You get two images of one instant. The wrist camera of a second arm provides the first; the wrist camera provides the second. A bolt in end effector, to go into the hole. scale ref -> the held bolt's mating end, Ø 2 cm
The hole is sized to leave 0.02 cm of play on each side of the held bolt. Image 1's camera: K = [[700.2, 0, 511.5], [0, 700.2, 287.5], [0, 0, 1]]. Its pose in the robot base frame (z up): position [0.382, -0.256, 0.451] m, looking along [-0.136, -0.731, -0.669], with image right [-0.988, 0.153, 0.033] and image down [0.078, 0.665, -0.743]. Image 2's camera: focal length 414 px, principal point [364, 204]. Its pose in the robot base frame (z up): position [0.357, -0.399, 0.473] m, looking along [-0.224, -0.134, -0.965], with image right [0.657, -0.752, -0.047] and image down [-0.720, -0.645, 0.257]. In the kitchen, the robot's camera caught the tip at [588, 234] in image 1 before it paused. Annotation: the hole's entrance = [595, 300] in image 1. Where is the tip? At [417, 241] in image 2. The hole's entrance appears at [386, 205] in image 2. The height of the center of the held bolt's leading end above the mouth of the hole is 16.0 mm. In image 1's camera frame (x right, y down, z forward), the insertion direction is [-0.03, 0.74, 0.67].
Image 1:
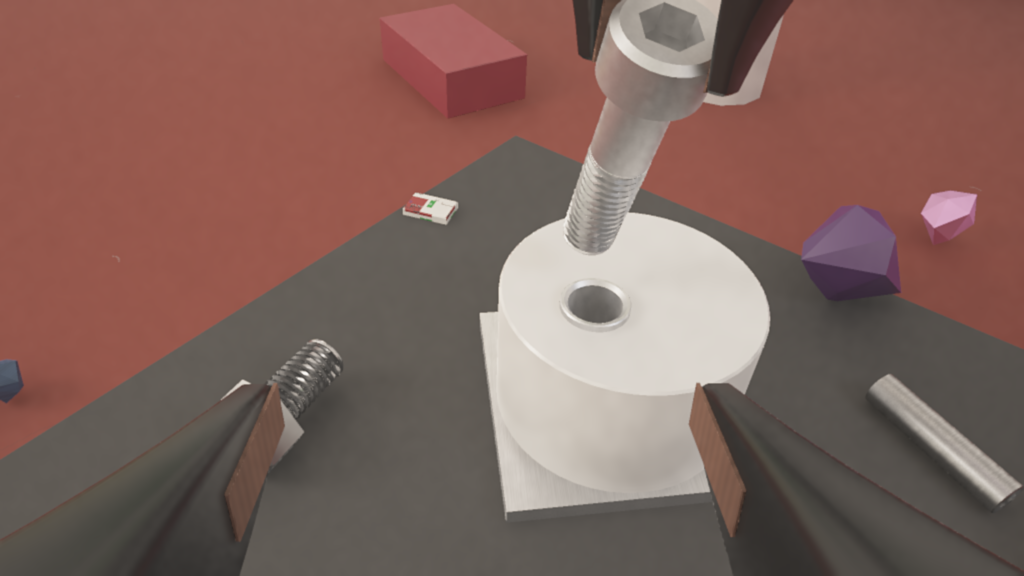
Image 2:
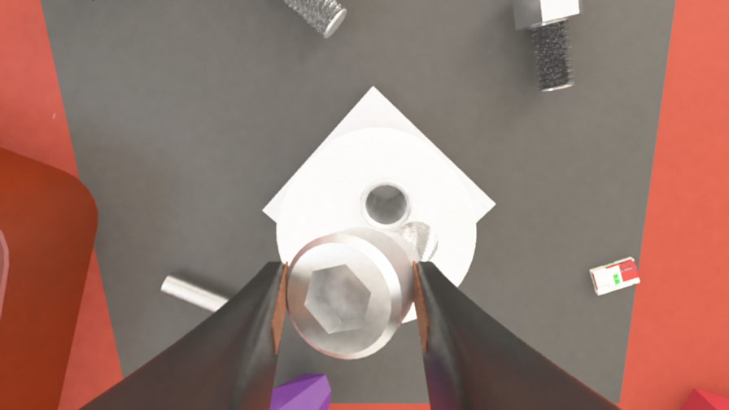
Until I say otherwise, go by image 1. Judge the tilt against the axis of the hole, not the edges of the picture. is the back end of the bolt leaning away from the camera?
no
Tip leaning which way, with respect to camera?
Away from the camera.
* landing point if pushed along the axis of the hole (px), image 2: [414, 230]
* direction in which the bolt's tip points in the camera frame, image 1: [-0.13, 0.48, 0.87]
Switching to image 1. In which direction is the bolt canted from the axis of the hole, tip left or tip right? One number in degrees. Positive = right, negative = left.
-8.7
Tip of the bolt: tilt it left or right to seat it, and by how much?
Right by 8.7°
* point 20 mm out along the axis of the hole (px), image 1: [602, 258]
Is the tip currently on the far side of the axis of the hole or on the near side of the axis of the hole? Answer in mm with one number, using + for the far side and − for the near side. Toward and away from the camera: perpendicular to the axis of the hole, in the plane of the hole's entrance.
18.0
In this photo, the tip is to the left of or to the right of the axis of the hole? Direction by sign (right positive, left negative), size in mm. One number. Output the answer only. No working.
-6.2
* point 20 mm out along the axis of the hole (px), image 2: [386, 217]
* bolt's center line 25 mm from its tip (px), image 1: [604, 193]
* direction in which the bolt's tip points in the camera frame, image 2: [0.32, -0.06, 0.94]
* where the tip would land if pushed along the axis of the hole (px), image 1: [583, 267]
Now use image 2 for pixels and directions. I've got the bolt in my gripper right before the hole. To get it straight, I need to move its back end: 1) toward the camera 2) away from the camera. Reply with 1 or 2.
2
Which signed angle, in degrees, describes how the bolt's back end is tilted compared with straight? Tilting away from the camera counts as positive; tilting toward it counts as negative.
-13.2°
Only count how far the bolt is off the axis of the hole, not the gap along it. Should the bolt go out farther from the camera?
No
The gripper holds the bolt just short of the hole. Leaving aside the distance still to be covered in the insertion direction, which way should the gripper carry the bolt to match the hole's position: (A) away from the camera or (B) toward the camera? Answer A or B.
B
